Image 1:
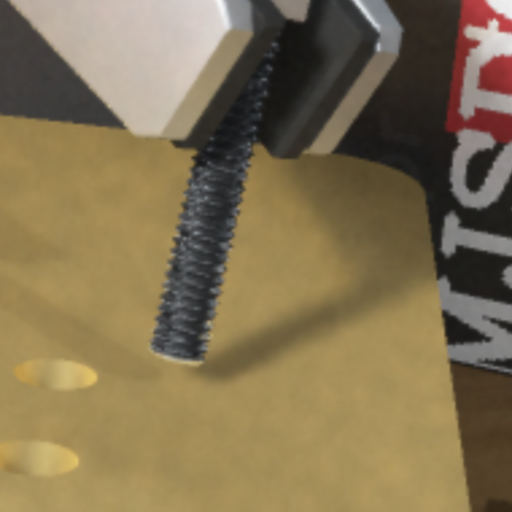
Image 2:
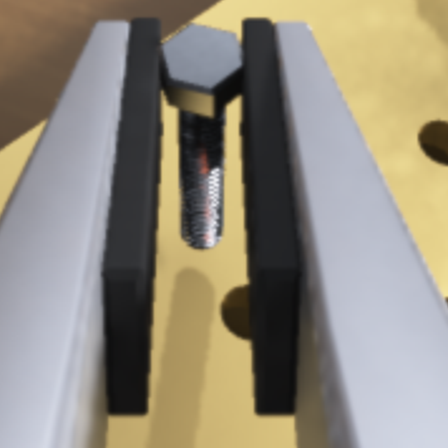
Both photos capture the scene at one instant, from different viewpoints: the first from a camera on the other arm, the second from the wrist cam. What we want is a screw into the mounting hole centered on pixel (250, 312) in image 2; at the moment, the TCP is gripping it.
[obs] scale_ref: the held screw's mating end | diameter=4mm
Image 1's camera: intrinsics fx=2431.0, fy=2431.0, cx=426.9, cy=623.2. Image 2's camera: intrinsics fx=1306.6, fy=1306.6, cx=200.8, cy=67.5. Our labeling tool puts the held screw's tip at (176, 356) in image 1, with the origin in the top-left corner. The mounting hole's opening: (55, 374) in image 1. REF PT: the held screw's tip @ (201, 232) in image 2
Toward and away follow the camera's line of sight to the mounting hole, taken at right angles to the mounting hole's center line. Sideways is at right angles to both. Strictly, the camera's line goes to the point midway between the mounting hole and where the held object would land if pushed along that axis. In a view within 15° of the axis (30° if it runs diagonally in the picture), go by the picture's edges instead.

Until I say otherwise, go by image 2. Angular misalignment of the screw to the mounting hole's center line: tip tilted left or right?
right
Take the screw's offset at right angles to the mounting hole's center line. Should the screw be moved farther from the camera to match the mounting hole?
No
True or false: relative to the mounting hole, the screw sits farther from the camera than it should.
True
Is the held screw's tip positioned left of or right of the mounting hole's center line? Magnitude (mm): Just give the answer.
left, 6.9 mm
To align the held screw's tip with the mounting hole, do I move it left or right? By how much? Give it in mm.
right, 6.9 mm
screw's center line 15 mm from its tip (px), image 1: (227, 134)
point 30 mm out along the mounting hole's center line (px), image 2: (337, 129)
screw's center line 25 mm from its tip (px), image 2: (201, 66)
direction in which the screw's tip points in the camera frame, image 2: [0.00, 0.60, 0.80]
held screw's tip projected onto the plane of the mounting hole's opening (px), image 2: (196, 246)
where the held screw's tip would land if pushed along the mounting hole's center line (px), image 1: (173, 391)
